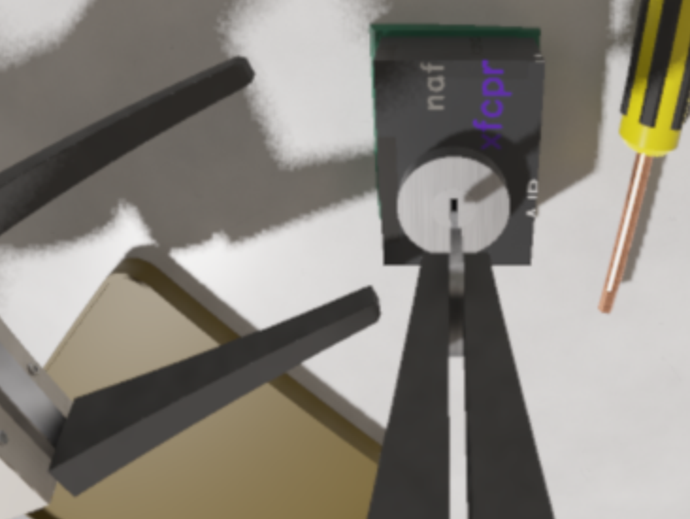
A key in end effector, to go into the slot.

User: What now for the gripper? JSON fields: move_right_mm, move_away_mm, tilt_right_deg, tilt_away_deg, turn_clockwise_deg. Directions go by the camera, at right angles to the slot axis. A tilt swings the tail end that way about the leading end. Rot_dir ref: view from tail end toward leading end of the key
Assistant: {"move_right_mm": -0.2, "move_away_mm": 0.0, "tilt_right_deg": 0, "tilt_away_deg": 0, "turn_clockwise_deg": 0}
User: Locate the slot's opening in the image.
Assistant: x=453, y=208
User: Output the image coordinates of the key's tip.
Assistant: x=454, y=215
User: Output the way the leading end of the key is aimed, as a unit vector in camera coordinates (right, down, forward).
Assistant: [0.00, -0.56, 0.83]
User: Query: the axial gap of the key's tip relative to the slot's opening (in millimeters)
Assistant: 4.1
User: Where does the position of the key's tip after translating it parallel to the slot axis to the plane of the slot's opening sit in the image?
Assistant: x=454, y=208
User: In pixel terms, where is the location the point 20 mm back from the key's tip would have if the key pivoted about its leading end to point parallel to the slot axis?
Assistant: x=455, y=255
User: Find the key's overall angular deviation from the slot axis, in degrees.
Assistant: 0.4
